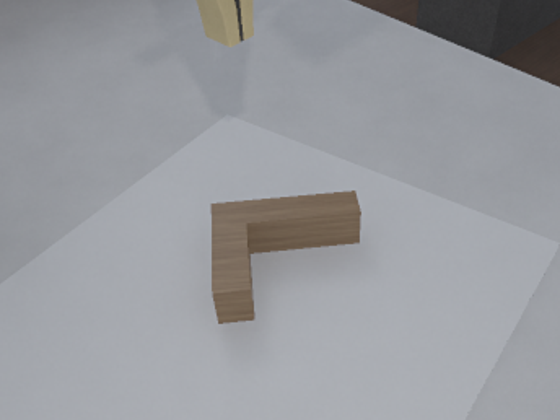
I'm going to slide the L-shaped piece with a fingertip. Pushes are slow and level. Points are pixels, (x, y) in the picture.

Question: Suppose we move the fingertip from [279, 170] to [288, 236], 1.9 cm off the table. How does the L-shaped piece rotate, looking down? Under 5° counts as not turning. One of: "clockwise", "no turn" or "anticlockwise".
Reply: clockwise
